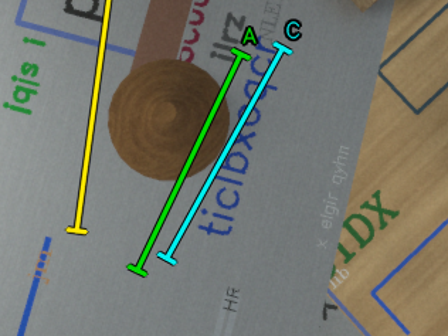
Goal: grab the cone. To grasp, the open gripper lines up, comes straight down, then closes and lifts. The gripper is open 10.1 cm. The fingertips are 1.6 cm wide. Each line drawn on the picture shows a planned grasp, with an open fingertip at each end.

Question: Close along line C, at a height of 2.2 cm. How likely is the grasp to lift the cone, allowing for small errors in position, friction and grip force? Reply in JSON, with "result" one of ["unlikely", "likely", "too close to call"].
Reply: {"result": "unlikely"}
